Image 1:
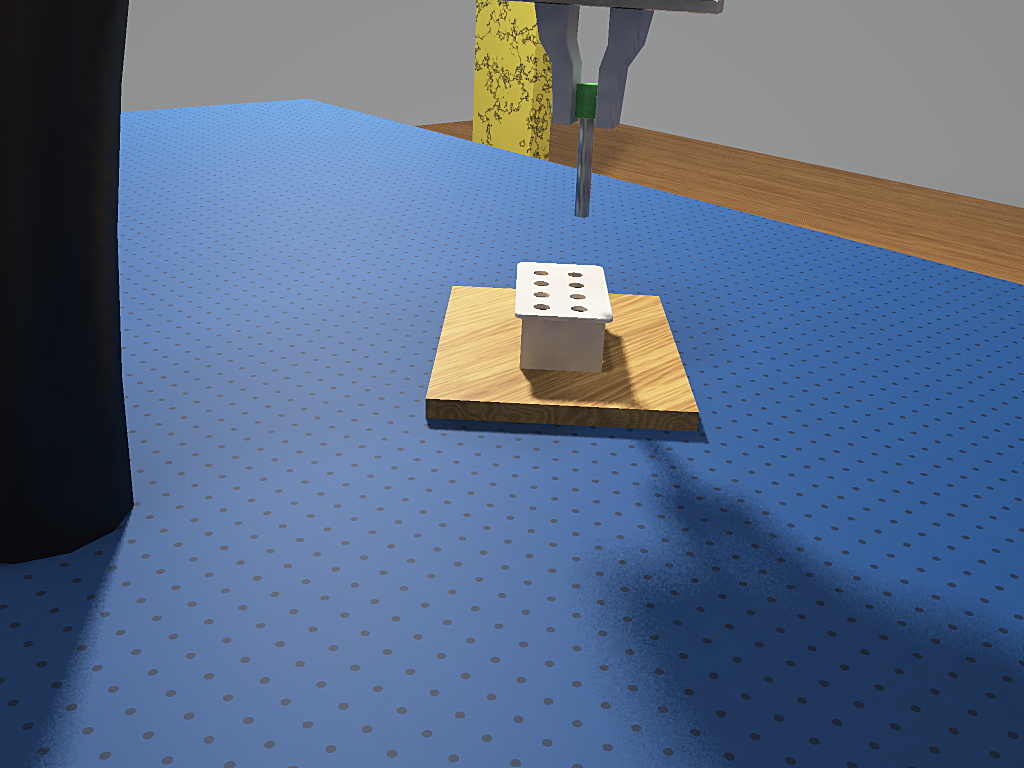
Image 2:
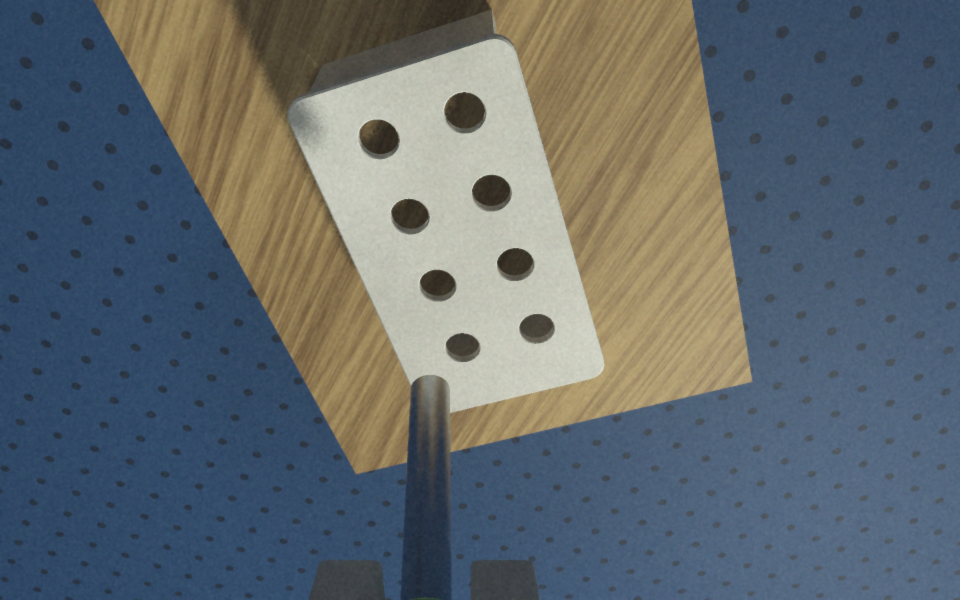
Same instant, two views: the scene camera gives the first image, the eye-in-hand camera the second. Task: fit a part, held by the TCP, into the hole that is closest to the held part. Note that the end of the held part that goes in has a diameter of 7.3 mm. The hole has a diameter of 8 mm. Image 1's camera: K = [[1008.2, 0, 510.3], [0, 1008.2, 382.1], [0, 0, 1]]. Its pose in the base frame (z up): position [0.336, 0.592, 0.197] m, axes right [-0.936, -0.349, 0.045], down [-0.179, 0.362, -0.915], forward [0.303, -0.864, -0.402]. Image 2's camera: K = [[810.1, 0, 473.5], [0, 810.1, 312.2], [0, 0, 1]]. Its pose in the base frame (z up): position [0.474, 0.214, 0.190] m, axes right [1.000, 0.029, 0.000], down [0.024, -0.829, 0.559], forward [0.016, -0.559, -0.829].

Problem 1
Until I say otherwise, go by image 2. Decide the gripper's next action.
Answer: Swing the part's back end 3° towards the camera, pivoting on its tip. Then push it straight in.
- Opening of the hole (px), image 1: x=576, y=285
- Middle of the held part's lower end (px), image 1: x=581, y=215
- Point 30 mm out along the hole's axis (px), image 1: x=580, y=227
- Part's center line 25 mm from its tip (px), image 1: x=584, y=164
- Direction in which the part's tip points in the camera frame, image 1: [-0.03, 0.94, 0.35]
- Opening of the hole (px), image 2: x=437, y=285
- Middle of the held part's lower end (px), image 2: x=430, y=389
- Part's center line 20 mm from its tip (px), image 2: x=428, y=471
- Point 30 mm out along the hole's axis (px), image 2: x=431, y=369
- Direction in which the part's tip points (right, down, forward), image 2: [-0.03, -0.60, 0.80]
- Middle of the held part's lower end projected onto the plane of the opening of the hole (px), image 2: x=437, y=285
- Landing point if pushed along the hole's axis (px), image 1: x=576, y=285
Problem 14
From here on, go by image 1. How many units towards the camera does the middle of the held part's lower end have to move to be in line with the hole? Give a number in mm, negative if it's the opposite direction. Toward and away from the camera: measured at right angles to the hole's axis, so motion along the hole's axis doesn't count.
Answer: 0.0
